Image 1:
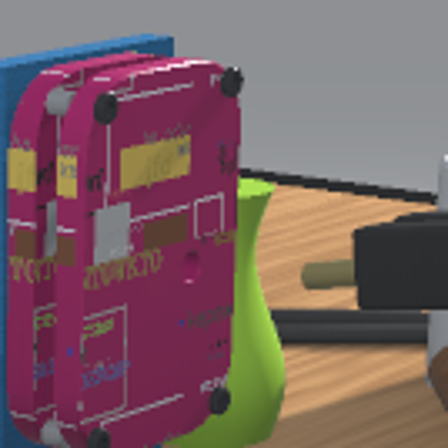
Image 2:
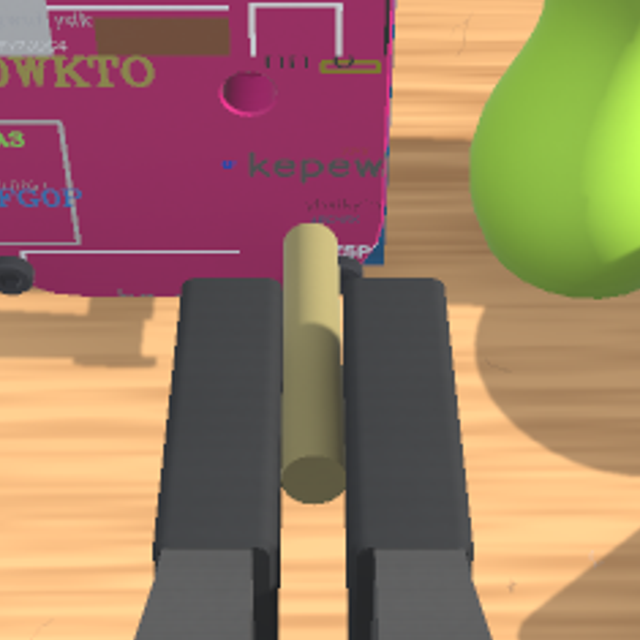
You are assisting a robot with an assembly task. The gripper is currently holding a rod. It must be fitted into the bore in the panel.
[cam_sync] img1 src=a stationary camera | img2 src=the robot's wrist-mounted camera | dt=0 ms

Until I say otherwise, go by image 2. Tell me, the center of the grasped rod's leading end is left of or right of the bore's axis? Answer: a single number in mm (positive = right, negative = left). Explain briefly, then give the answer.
Tip at [310, 244], bore at [249, 94]
Gap along the axis ≈ 24.1 mm
Pushed straight in, it lands at [310, 94]
Its miss has a component of 61.6 px right
Scale that way ≈ 8.51 px/mm
Offset = 61.6 / 8.51 = 7.2 mm
Final answer: 7.2

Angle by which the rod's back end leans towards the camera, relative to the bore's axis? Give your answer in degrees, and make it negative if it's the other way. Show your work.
Tip at [310, 244]
30 mm back along its center line: [313, 438]
If it were straight, that would be at [310, 484]
The difference has a component of 39.6 px towards the camera
At about 6.5 px/mm, that's 39.6 / 6.5 = 6.1 mm
Its back end leans asin(6.1 / 30) = 12° that way, so its tip points away from the camera
Final answer: 12

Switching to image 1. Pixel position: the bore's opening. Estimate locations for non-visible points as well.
[191, 266]

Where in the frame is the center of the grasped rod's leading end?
[308, 276]

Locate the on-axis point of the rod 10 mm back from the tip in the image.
[350, 273]

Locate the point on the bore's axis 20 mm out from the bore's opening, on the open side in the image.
[272, 279]

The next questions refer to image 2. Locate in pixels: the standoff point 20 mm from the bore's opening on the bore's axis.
[243, 216]

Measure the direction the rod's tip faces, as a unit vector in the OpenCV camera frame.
[-0.01, -0.52, 0.85]

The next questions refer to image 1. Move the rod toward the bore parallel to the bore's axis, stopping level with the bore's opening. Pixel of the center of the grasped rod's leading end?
[211, 260]

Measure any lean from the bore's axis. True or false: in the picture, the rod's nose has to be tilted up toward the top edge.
True

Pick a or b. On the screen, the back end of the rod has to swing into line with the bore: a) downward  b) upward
a
